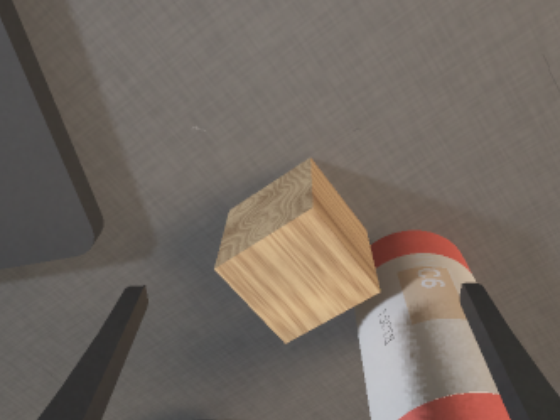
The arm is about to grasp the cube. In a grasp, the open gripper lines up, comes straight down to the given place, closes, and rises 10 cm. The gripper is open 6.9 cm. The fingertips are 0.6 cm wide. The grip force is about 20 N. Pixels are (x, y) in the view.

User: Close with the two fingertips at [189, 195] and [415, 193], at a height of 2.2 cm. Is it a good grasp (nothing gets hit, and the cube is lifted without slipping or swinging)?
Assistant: No
